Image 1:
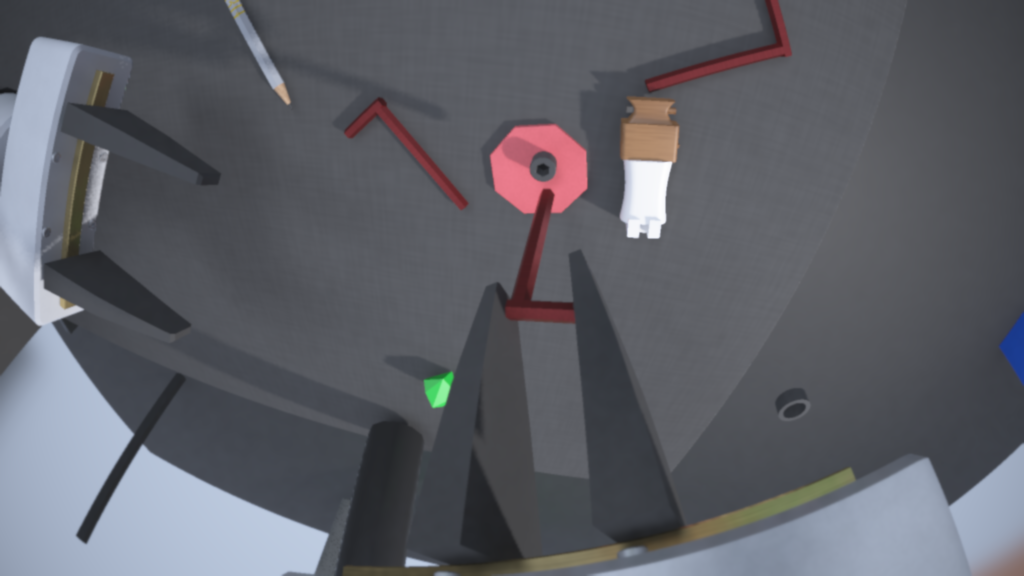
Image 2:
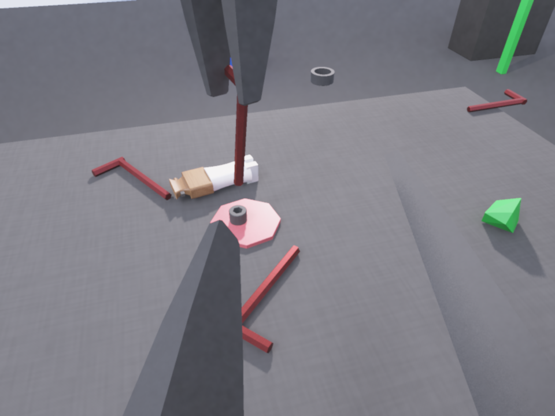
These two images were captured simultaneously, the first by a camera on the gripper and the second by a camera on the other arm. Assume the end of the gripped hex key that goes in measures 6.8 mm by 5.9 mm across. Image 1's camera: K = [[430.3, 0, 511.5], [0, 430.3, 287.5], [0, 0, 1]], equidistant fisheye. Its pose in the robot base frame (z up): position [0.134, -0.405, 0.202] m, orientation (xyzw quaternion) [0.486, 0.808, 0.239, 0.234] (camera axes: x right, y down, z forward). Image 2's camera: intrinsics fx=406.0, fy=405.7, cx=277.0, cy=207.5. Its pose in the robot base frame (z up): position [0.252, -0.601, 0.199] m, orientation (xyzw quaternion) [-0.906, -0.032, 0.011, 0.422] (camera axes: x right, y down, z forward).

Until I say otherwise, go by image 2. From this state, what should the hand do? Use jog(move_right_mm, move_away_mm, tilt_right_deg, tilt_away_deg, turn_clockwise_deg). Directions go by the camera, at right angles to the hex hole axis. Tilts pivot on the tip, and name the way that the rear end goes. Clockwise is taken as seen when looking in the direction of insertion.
jog(-1.8, -4.4, -5, 1, -23)
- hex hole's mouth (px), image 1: (542, 170)
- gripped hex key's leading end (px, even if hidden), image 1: (547, 194)
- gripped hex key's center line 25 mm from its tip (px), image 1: (539, 226)
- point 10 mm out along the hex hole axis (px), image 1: (540, 178)
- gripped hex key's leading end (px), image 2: (238, 183)
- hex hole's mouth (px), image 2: (237, 210)
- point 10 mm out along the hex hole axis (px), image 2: (236, 199)
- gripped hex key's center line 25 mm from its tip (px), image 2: (239, 153)
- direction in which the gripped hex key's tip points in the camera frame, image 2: [-0.10, 0.75, 0.65]
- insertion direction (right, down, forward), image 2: [-0.01, 0.77, 0.64]
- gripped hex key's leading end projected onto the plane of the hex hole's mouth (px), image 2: (240, 206)
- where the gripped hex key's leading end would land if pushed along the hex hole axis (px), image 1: (550, 176)
